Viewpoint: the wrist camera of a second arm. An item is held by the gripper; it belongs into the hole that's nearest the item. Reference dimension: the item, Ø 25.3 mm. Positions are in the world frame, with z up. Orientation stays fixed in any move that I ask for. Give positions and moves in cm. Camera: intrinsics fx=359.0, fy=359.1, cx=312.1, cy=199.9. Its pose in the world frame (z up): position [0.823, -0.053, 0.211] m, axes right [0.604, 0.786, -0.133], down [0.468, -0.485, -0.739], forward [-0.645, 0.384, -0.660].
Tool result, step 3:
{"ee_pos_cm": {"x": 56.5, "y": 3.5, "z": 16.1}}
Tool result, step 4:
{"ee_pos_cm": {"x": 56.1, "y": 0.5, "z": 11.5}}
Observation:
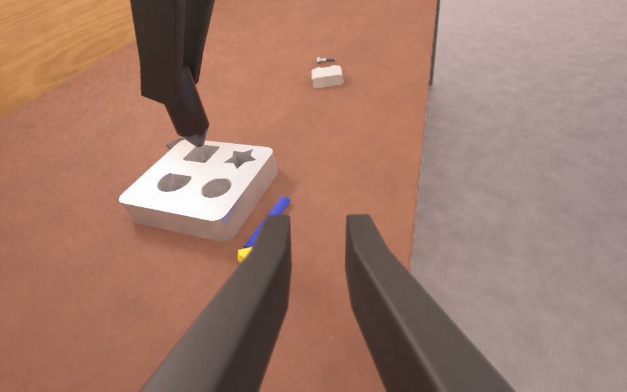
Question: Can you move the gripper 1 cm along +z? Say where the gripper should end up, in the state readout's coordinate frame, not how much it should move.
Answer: {"x": 56.1, "y": 0.5, "z": 12.5}
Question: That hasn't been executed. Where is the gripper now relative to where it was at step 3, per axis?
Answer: {"x": -0.4, "y": -3.0, "z": -4.6}
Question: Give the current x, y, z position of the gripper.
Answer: {"x": 56.1, "y": 0.5, "z": 11.5}
